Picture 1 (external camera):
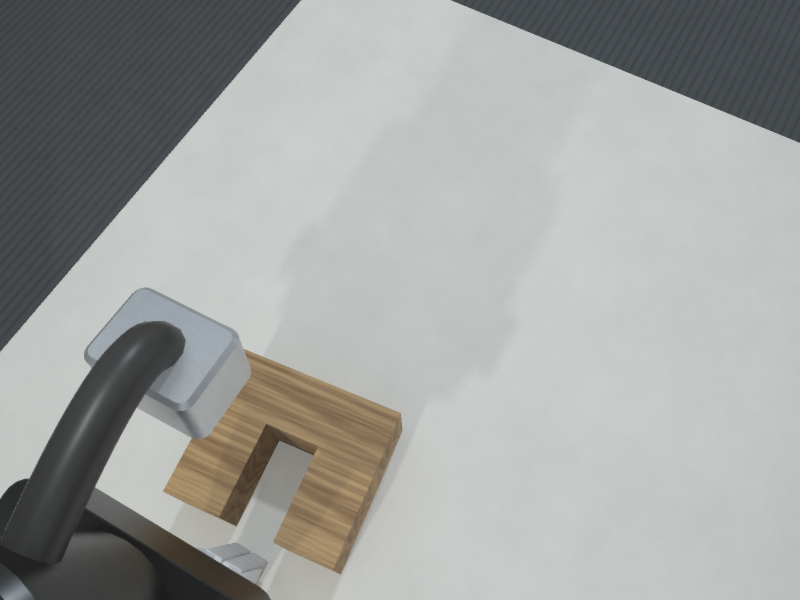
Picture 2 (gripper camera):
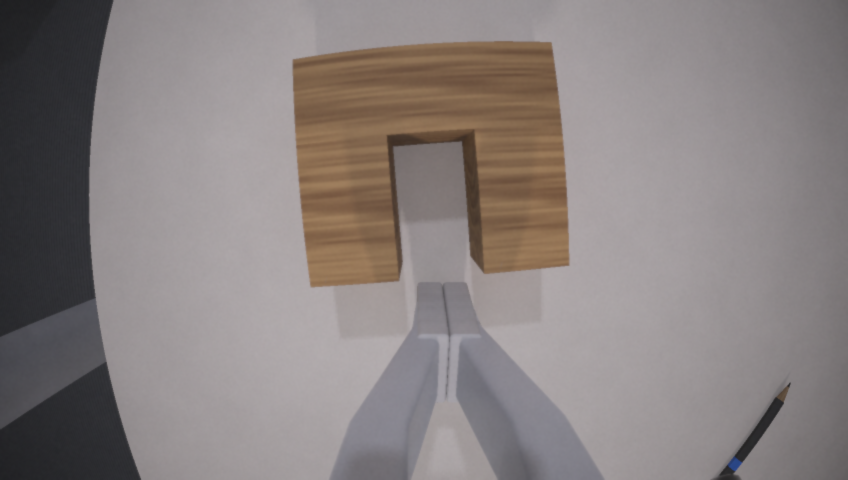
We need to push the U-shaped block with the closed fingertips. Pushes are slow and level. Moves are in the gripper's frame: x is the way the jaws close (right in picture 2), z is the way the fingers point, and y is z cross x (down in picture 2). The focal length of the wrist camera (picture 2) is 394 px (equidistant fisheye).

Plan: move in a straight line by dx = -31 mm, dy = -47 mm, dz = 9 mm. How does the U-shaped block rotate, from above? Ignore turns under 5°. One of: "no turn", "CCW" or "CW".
CW

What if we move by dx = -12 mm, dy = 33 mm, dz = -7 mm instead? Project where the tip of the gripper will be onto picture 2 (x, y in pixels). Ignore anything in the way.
[408, 391]
